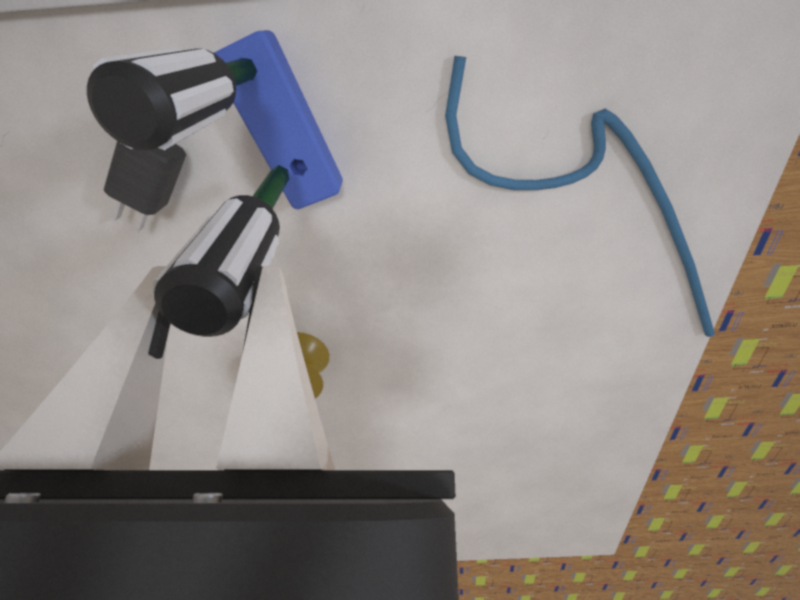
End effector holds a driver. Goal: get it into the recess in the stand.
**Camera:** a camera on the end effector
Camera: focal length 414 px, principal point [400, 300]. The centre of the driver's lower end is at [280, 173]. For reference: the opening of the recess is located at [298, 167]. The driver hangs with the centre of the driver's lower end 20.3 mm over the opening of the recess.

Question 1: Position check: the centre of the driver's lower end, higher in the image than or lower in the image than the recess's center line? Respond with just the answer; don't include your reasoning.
Higher

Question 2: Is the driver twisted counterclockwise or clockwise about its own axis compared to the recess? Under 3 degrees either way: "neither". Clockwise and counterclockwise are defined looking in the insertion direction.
Clockwise

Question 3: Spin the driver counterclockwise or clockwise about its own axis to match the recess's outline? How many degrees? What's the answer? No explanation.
Counterclockwise, 21 degrees

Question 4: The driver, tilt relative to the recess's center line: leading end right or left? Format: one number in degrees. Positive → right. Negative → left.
-3

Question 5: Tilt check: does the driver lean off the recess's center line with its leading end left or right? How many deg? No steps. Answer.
Left, 3 degrees

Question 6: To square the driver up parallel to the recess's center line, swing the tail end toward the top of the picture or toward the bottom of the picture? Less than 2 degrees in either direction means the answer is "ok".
ok
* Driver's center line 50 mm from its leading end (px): [255, 213]
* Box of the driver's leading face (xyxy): [272, 166, 288, 181]
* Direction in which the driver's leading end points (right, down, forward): [-0.05, -0.56, 0.83]
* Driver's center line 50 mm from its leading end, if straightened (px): [249, 214]
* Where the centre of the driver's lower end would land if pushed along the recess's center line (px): [289, 161]
